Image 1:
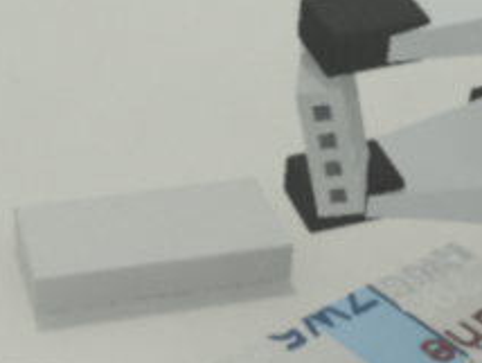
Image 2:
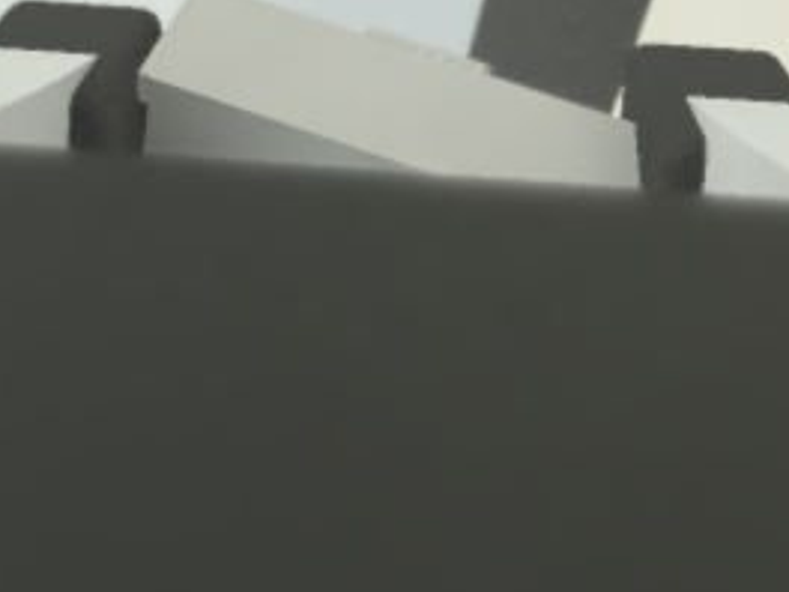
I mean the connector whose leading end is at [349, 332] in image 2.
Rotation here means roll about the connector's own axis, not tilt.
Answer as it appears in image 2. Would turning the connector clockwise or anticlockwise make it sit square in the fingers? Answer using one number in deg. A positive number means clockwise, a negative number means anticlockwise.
-14
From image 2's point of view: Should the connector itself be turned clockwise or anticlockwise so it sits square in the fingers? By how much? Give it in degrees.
Anticlockwise, 14°
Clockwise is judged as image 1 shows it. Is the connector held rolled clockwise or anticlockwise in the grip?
Anticlockwise
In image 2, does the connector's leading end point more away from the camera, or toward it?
Away
